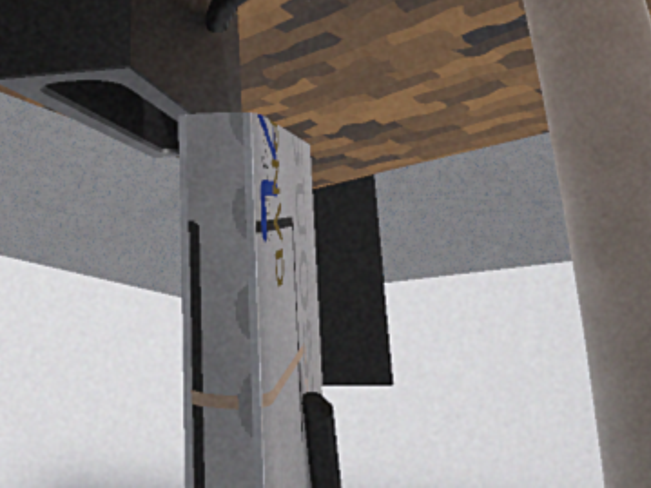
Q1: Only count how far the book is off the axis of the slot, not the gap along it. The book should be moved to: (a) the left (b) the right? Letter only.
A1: a

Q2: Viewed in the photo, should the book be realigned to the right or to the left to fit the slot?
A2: Left

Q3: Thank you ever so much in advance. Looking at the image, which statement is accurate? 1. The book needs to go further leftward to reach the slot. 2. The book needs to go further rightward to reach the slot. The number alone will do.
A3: 1

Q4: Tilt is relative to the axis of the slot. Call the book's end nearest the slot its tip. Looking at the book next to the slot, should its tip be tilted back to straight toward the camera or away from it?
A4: Its tip should be tilted back away from the camera.

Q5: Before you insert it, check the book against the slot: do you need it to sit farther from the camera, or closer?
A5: Farther

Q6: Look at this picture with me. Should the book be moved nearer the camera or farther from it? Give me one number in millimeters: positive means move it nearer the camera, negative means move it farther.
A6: -9.2 mm

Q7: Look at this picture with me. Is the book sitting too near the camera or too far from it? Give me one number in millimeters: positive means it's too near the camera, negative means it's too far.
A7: +9.2 mm
